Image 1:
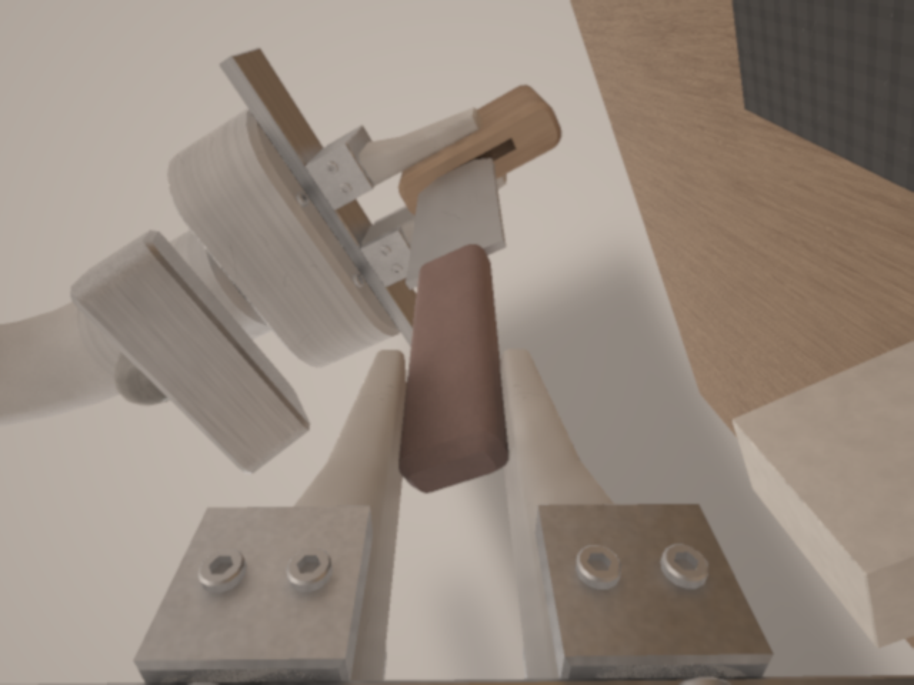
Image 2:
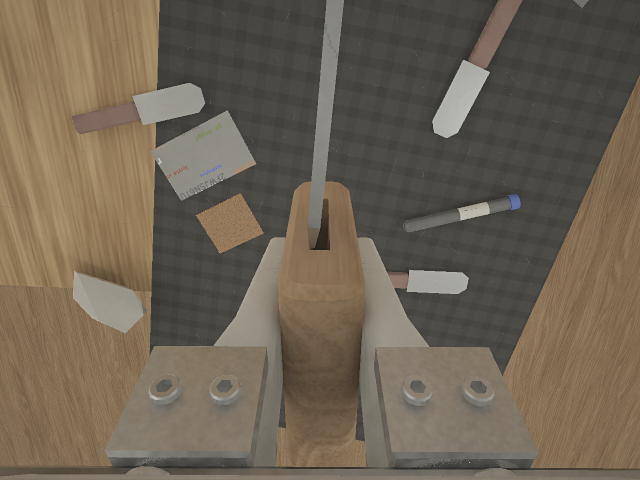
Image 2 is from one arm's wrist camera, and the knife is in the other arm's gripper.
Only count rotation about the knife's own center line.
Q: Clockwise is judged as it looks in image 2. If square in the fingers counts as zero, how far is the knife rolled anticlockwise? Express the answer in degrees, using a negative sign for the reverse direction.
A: +27
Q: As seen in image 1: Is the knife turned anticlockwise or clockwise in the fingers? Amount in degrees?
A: 27 degrees anticlockwise
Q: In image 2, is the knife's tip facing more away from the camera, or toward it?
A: away
